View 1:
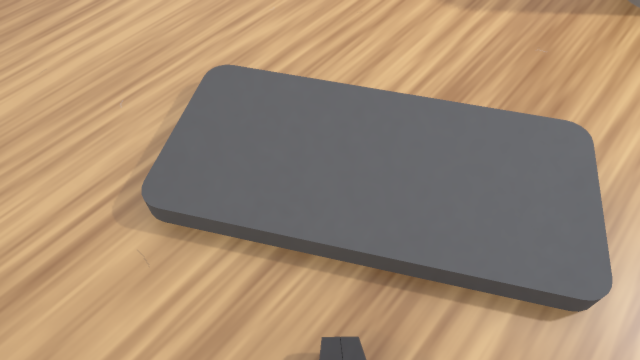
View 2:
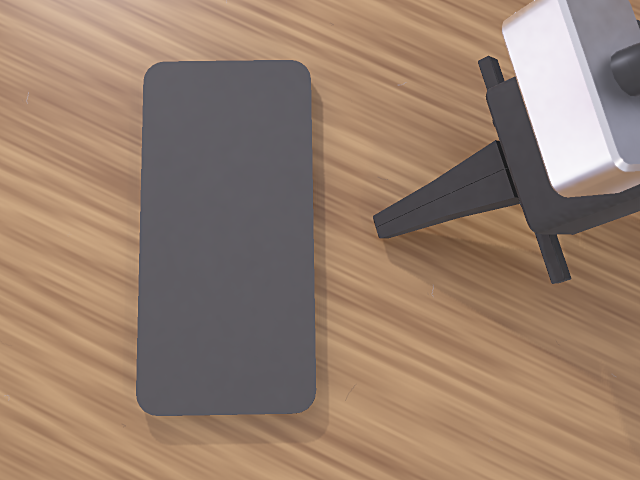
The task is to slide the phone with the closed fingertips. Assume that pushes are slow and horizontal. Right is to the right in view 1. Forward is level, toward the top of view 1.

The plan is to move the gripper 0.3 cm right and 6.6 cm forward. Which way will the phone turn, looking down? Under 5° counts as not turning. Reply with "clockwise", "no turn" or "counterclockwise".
clockwise
